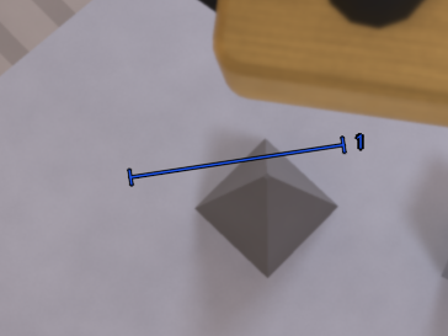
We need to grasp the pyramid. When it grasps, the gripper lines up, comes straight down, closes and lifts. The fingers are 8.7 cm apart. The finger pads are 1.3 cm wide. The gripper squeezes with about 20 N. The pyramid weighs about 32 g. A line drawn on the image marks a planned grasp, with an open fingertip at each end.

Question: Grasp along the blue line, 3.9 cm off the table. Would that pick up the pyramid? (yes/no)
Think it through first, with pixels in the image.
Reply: Open fingertips: (130, 177) and (343, 144)
Way in: clear.
The fingers overlap it by 0.5 cm from their tips.
They only catch its edge, so the first finger pushes it aside.
Answer: no
